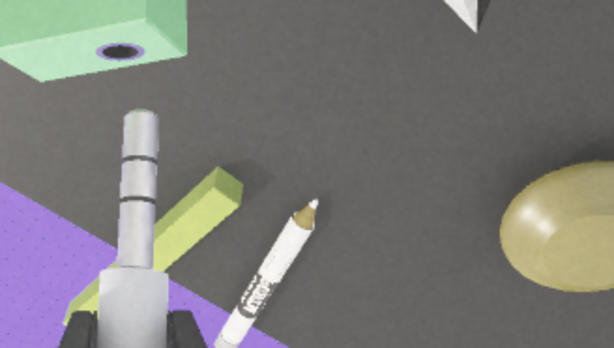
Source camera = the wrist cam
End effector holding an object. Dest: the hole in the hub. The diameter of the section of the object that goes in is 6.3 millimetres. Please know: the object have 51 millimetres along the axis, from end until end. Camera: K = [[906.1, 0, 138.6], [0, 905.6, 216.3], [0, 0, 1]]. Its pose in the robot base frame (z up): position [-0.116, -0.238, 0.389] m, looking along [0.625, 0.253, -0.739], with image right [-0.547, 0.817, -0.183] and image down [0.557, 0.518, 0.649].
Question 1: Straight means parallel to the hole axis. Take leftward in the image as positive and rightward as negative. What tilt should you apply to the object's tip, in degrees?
3°

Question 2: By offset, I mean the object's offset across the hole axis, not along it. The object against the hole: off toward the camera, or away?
away

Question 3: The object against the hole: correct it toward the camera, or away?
toward the camera

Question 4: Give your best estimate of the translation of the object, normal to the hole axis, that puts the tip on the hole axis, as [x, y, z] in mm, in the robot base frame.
[-0.3, -4.2, 2.7]

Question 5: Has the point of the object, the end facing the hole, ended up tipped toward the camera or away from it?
Away from it

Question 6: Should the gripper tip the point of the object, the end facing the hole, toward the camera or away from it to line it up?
Toward the camera

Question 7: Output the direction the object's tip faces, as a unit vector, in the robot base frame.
[-0.41, -0.40, -0.82]

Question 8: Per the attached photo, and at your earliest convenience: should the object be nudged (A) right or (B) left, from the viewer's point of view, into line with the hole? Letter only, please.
B

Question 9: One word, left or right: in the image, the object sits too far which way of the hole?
right

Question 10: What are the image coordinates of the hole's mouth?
x=120, y=51

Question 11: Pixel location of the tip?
x=141, y=113

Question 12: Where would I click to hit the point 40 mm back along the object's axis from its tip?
x=132, y=331

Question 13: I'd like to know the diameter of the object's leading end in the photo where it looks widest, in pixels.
24 px

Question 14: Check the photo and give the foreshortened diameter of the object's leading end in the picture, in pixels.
9 px

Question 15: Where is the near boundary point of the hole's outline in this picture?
x=120, y=45

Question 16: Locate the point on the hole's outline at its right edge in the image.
x=138, y=51

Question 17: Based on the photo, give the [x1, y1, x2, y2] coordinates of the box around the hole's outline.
[102, 45, 138, 58]

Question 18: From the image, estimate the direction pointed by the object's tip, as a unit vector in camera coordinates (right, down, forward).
[0.04, -0.97, 0.25]

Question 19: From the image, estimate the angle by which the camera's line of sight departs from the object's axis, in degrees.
69°

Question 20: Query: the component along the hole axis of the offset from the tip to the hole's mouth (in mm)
11 mm

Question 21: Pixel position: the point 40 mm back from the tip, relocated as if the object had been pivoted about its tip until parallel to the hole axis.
x=145, y=333

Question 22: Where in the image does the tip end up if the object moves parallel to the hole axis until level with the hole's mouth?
x=141, y=58
